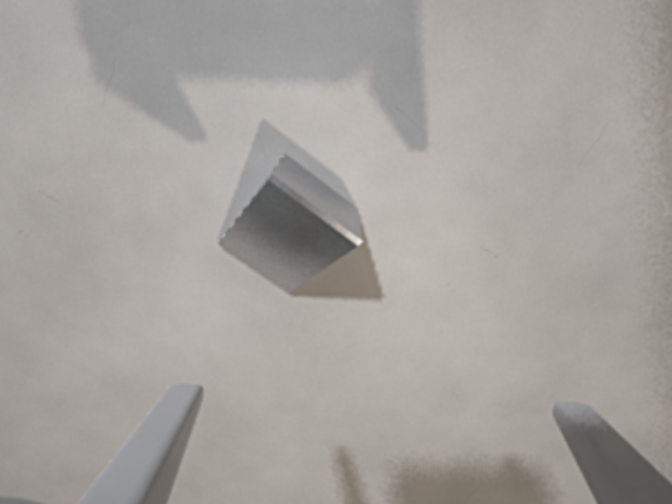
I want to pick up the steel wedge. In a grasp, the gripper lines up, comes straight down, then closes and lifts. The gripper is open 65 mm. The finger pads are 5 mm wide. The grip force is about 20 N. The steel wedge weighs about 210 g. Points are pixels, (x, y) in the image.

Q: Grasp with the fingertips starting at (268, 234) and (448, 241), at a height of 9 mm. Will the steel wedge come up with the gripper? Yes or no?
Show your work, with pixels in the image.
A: Way in: a finger hits the steel wedge at (264, 237).
Answer: No
